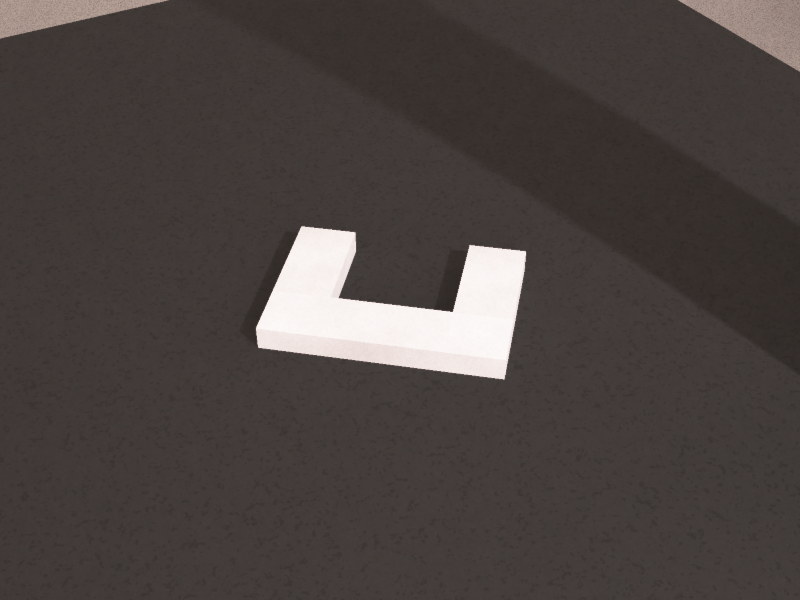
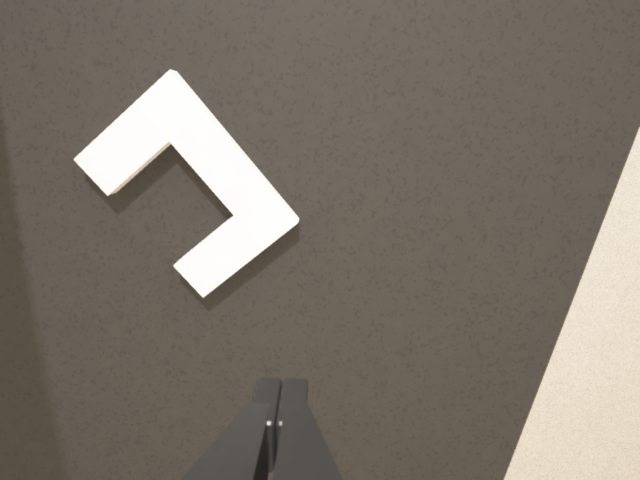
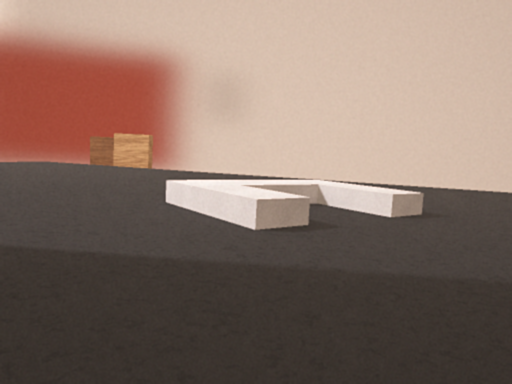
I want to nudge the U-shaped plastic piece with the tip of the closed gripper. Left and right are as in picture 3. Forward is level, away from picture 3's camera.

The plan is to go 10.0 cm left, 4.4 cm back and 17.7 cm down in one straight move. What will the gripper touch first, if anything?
The table
